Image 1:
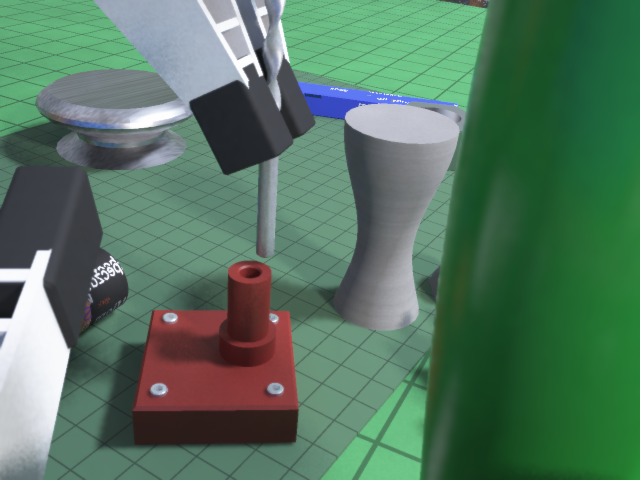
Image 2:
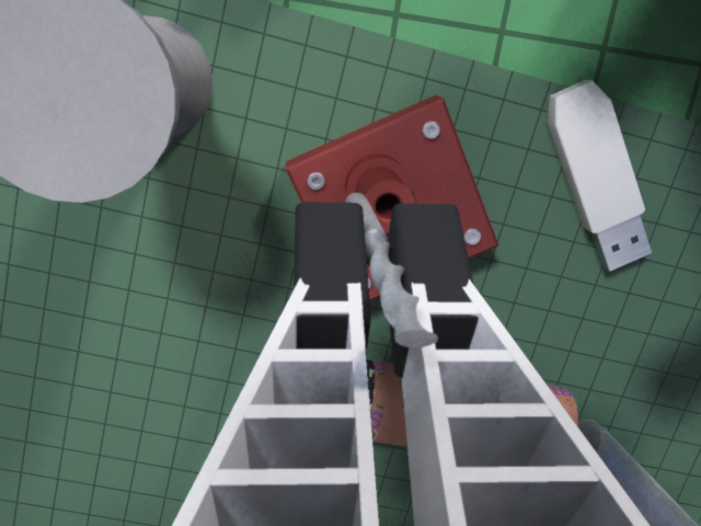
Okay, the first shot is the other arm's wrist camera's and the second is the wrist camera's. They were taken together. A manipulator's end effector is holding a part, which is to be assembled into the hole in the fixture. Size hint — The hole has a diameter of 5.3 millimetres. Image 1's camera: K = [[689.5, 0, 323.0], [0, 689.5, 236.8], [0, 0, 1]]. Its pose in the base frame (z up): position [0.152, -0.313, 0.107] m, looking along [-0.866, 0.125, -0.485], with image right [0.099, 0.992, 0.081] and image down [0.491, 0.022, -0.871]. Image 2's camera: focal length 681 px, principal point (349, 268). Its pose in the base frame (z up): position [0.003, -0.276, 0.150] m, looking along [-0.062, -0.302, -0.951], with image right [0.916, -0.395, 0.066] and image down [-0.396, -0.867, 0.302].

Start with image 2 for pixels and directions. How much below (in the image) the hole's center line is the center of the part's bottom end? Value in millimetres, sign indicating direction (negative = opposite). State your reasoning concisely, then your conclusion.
Leading end at (356, 203), hole at (388, 207)
Gap along the axis ≈ 1.8 mm
Pushed straight in, it lands at (355, 201)
Its miss has a component of 5.9 px up in the image
Scale that way ≈ 4.86 px/mm
Offset = 5.9 / 4.86 = 1.2 mm
So: -1.2

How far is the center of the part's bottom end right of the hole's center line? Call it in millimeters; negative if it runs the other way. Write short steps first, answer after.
Leading end at (356, 203), hole at (388, 207)
Gap along the axis ≈ 1.8 mm
Pushed straight in, it lands at (355, 201)
Its miss has a component of 33.2 px left
Scale that way ≈ 4.93 px/mm
Offset = 33.2 / 4.93 = 6.7 mm
So: -6.7

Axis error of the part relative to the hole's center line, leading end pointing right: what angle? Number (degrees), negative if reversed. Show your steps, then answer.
Leading end at (356, 203)
50 mm back along its center line: (392, 285)
If it were straight, that would be at (385, 285)
The difference has a component of 7.1 px right
At about 7.7 px/mm, that's 7.1 / 7.7 = 0.9 mm
Its back end leans asin(0.9 / 50) = 1° that way, so its leading end points left
So: -1
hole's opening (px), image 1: (249, 271)
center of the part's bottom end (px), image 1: (264, 254)
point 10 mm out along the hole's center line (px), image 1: (251, 236)
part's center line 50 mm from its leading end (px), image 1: (272, 58)
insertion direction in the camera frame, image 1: [-0.08, 0.87, 0.48]
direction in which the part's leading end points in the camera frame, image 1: [-0.08, 0.86, 0.50]
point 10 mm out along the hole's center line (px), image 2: (395, 218)
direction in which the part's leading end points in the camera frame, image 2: [-0.08, -0.30, 0.95]
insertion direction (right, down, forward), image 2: [-0.07, -0.30, 0.95]
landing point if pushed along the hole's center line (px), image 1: (264, 259)

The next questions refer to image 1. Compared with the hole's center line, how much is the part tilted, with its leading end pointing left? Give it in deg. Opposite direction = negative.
0
